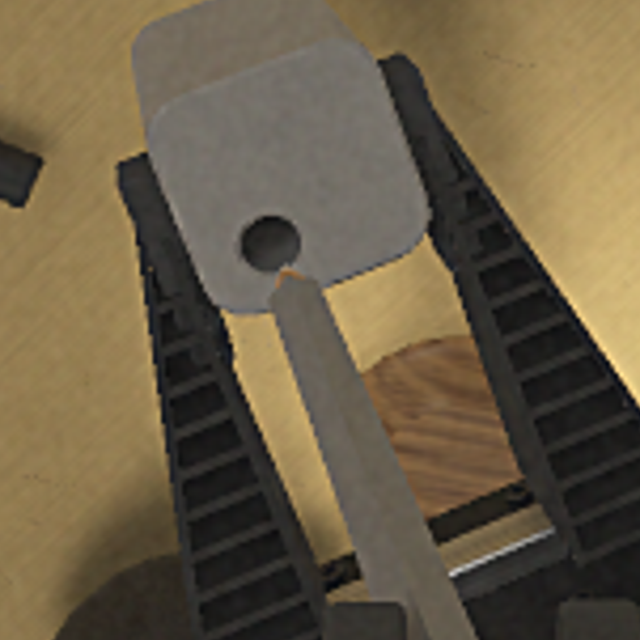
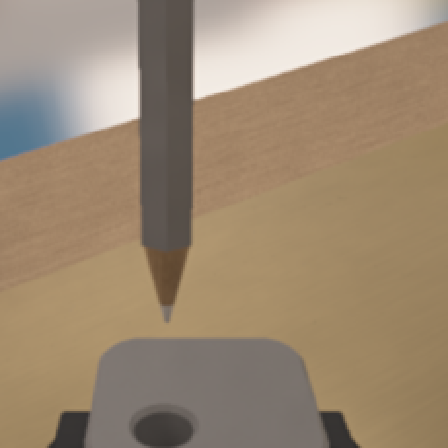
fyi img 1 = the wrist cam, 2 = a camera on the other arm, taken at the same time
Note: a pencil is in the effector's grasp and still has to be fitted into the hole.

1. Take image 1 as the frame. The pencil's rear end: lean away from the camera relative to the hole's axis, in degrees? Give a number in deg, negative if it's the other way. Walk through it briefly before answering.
If it were straight, the pencil would be seen about 21° from end-on
It's seen about 22° from end-on
Its rear end leans 22 - 21 = 1° farther from the camera, so its leading end points closer to the camera
Answer: 1
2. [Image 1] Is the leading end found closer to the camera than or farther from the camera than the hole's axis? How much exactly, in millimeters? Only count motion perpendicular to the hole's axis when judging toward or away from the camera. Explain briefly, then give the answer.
Image 1: leading end at (284, 268), hole at (271, 246)
Image 2: leading end at (167, 322), hole at (163, 425)
Let g be the gap along the axis, d the offset away from image 1's camera, and s the offset to the right in image 1
s ≈ 0.5 mm
In image 1 it looks 3.2 mm out along the axis: 0.35 g + 0.94 d = 3.2
In image 2 it looks 13.1 mm out along the axis: 0.8 g - 0.6 d - 0.02 s = 13.1
Solving: g = 14.8 mm, d = -2.1 mm
Answer: Closer, 2.1 mm
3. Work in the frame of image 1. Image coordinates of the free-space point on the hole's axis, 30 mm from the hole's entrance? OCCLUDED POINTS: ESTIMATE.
(303, 329)
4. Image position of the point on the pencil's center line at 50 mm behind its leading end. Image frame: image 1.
(354, 446)
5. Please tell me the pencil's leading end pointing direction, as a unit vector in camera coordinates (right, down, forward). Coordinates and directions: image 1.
[-0.21, -0.26, 0.94]
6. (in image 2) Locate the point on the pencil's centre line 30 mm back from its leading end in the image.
(166, 101)
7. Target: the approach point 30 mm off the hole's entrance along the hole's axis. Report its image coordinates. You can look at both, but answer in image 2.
(162, 221)
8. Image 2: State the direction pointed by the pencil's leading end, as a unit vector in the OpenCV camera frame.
[0.00, 0.95, 0.31]
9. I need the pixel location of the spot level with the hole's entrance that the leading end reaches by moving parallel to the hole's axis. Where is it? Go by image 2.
(167, 416)
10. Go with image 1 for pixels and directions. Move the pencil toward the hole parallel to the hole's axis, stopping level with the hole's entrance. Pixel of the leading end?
(269, 231)
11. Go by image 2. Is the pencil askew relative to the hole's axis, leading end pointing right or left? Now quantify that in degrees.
0 degrees
